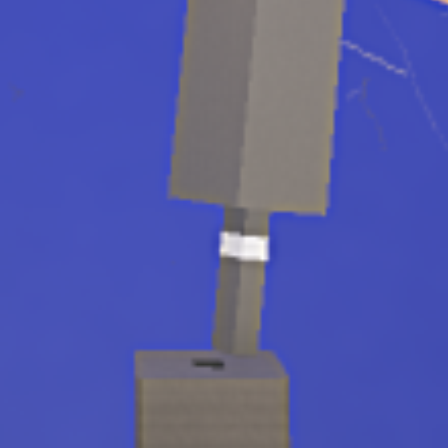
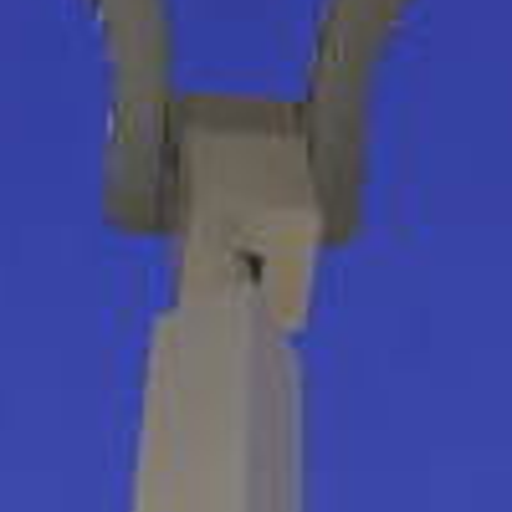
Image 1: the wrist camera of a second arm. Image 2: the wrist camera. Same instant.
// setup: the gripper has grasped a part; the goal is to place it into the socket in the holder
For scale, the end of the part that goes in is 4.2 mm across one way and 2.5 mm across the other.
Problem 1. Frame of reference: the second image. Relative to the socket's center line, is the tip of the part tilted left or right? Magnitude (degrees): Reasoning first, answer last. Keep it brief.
Tip at x=232, y=258
30 mm back along its center line: x=222, y=458
If it were straight, that would be at x=259, y=459
The difference has a component of 36.5 px left
At about 11.33 px/mm, that's 36.5 / 11.33 = 3.2 mm
Its tail end leans asin(3.2 / 30) = 6° that way, so its tip points right
Answer: right, 6°

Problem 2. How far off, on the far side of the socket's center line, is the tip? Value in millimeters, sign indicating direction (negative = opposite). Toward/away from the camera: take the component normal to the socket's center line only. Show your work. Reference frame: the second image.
The second image: tip at x=232, y=258, socket at x=248, y=269
The first image: tip at x=232, y=352, socket at x=208, y=363
Let g be the gap along the axis, d the offset away from the second image's camera, and s the offset to the right in the second image
s ≈ -1.5 mm
In the second image it looks -1.4 mm out along the axis: 0.59 g + 0.81 d + 0.01 s = -1.4
In the first image it looks 1.0 mm out along the axis: 0.99 g + 0.15 d - 0.05 s = 1.0
Solving: g = 1.3 mm, d = -2.7 mm
Answer: -2.7
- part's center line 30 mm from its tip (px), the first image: x=262, y=29
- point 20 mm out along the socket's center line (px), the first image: x=206, y=147
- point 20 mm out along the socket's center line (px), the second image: x=267, y=396
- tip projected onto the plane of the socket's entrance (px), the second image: x=231, y=250
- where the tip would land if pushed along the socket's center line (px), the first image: x=232, y=367

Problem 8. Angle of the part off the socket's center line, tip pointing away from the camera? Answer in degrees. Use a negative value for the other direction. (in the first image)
-1
